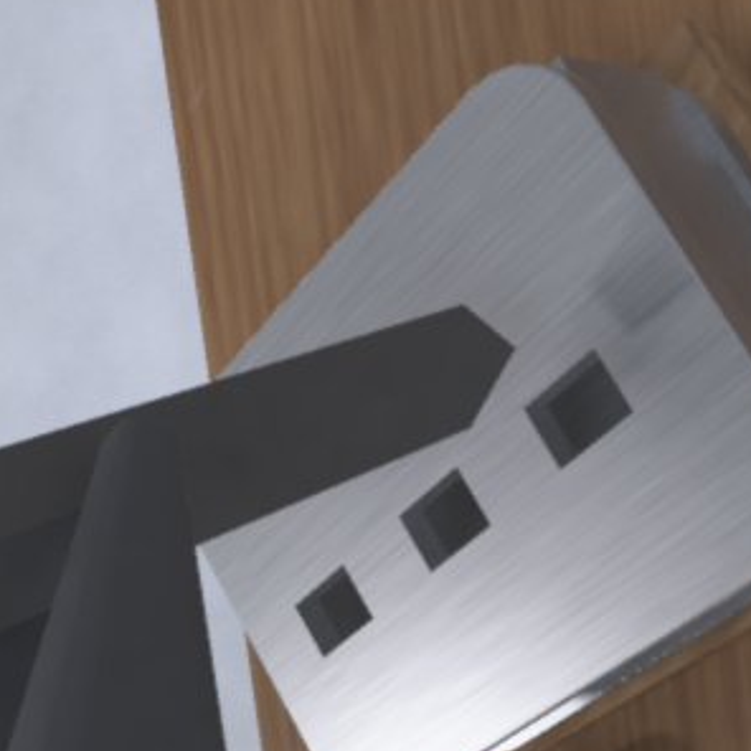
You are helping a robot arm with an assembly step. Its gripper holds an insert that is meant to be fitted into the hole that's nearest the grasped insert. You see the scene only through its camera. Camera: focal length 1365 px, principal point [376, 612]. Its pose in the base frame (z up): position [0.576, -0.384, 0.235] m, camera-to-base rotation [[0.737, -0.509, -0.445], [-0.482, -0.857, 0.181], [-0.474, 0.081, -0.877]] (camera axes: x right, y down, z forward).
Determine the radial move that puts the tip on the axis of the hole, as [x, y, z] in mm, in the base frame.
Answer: [0.1, -8.8, 0.0]
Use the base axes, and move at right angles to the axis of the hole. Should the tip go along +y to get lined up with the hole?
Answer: No
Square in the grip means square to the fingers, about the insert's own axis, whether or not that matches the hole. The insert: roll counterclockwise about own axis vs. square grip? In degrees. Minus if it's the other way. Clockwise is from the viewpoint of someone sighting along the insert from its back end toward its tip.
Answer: 20
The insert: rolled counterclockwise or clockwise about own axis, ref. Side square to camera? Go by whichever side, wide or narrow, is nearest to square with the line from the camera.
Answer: Counterclockwise
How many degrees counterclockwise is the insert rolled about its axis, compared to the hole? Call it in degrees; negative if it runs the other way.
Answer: 16
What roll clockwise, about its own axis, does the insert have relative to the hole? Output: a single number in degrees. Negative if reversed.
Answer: -16
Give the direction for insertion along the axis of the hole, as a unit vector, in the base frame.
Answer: [0.26, 0.00, -0.97]
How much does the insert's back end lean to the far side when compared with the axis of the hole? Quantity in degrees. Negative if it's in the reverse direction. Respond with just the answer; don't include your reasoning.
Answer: -1
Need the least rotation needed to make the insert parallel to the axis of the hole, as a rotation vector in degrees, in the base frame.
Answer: [-7, 2, -2]
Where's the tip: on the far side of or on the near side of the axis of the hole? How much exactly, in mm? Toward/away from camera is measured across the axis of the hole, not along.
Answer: Far side, 4.1 mm
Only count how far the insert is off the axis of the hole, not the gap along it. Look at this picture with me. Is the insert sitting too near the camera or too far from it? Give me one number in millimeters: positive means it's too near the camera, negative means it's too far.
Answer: -4.1 mm
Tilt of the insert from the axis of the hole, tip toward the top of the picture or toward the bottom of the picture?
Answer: Up
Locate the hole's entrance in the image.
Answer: [576, 410]
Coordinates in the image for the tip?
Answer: [466, 367]
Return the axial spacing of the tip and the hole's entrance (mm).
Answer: 17.3 mm
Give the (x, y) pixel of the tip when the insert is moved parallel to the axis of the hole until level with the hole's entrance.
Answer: [543, 357]
